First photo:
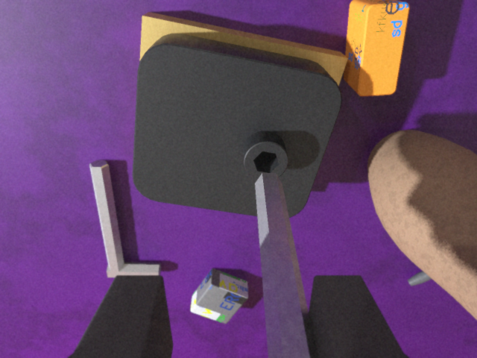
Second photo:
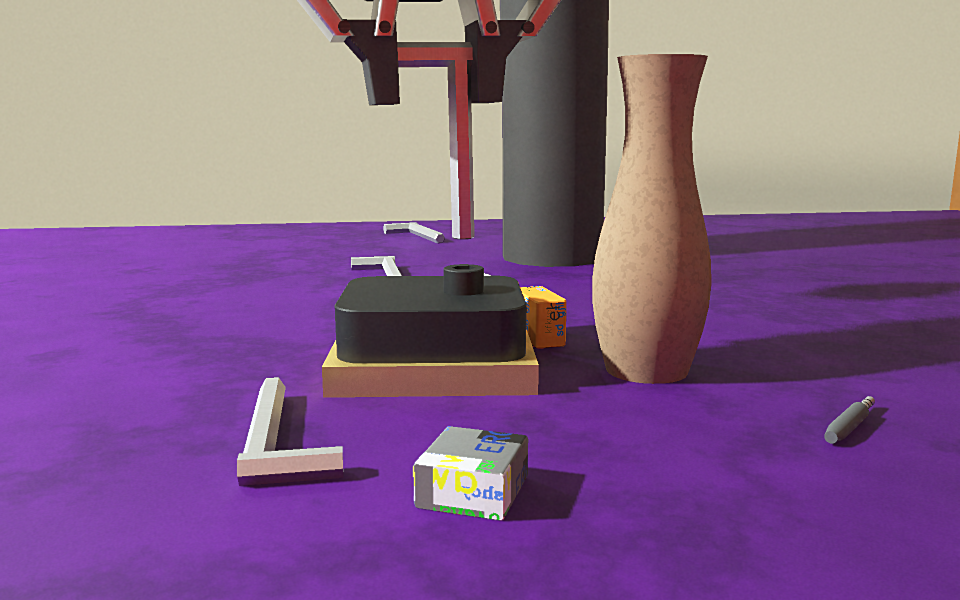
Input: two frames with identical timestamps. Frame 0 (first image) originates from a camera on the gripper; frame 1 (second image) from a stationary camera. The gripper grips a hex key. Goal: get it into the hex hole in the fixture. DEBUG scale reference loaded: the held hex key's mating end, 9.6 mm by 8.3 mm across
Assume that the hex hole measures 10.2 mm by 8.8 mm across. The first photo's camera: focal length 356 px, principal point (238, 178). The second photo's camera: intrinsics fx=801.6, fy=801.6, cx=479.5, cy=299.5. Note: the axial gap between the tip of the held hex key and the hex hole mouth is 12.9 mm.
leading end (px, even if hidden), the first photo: (268, 182)
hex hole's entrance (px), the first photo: (266, 162)
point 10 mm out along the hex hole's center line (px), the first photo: (268, 175)
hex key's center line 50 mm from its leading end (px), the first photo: (283, 293)
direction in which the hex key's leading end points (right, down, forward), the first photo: [0.00, -0.51, 0.86]
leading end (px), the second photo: (463, 238)
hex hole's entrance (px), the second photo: (463, 267)
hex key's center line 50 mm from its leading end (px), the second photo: (460, 116)
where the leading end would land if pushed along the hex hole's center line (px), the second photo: (463, 268)
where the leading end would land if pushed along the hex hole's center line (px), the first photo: (265, 164)
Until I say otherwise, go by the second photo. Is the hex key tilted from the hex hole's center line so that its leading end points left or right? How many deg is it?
right, 1 degree
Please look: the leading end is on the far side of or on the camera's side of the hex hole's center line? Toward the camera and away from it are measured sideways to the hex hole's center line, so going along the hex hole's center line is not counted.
camera's side
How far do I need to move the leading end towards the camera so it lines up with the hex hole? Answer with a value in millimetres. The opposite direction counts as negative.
-1.1
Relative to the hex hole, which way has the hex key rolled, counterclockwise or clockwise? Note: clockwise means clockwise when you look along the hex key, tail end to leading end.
counterclockwise
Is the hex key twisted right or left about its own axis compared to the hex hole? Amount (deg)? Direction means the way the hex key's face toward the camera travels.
right, 11 degrees
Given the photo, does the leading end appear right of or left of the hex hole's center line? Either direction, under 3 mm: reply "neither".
neither
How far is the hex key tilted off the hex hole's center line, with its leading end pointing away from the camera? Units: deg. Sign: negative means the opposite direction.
0
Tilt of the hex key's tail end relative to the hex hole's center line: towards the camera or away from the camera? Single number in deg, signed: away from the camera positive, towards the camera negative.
0
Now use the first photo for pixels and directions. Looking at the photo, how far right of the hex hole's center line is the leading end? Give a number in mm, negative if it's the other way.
-0.5
